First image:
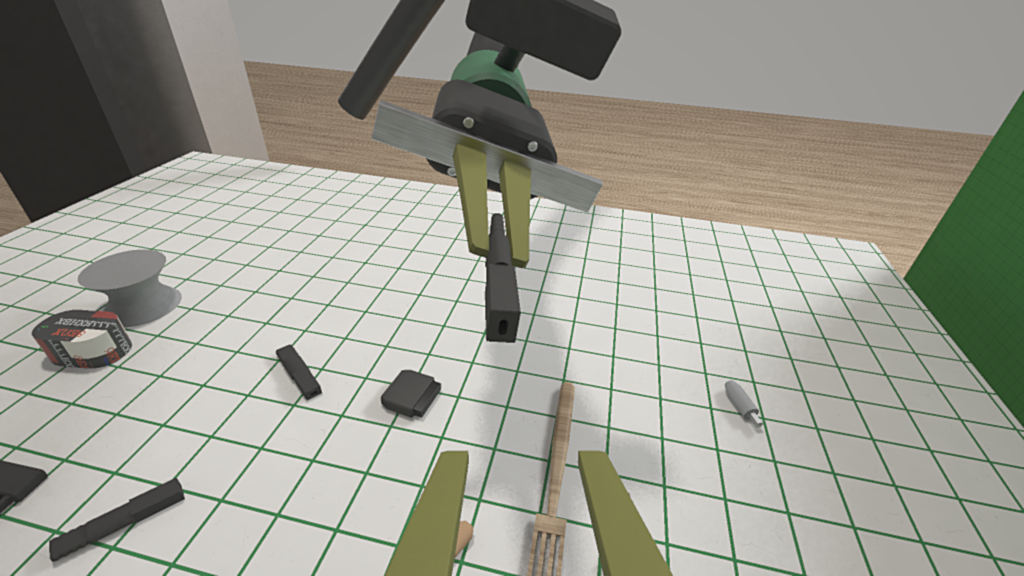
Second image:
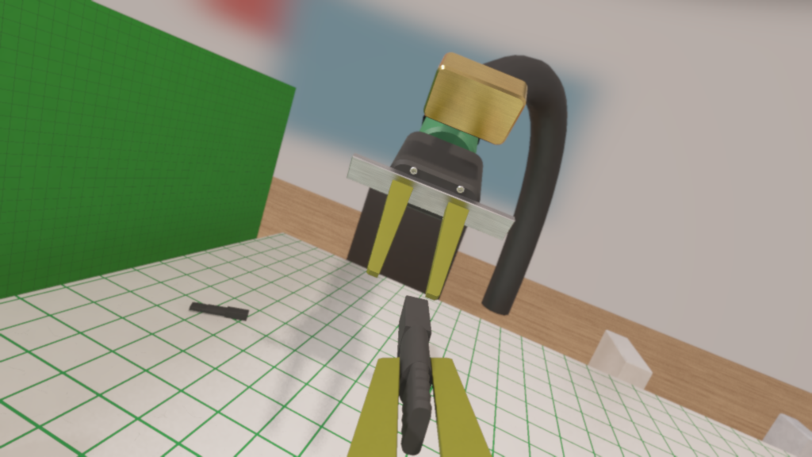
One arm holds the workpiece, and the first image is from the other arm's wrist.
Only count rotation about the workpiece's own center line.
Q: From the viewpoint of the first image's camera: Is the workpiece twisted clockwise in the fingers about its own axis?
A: no
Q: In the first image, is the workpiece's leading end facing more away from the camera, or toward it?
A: toward
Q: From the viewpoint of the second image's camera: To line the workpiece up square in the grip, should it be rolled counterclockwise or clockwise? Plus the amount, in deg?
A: counterclockwise, 14 deg
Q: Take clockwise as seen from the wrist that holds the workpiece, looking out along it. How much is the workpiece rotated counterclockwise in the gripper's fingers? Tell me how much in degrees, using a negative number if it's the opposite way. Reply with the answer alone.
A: -14
